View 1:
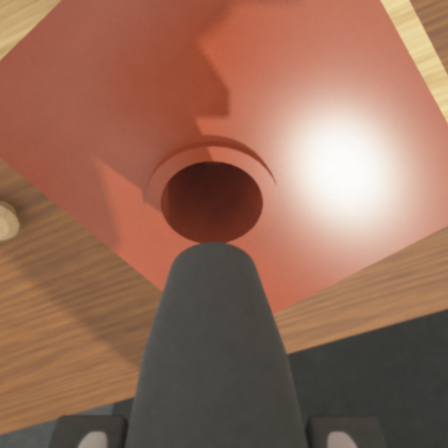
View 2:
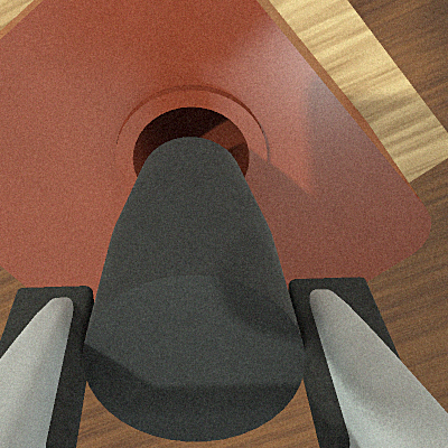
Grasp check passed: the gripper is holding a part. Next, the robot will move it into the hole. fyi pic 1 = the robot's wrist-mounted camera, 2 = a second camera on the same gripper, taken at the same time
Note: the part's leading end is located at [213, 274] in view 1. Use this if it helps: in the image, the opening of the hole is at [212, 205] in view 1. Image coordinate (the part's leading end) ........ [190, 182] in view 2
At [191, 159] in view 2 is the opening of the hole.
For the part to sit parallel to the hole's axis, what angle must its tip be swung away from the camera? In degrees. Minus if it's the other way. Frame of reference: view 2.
-1
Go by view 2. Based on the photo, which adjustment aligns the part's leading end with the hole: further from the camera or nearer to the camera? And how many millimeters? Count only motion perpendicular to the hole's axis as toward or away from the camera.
6 mm further
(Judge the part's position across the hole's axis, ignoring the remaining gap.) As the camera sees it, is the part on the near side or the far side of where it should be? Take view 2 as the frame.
the near side
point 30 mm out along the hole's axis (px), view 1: [211, 296]
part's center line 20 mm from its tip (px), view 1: [214, 356]
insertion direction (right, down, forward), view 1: [-0.01, -0.50, 0.87]
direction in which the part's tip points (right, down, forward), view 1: [-0.02, -0.51, 0.86]
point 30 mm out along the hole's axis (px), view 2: [194, 243]
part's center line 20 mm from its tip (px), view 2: [191, 246]
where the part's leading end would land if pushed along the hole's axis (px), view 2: [188, 137]
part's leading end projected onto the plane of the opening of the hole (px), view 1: [213, 222]
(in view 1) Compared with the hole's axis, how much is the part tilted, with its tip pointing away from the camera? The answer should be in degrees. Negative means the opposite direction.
-1
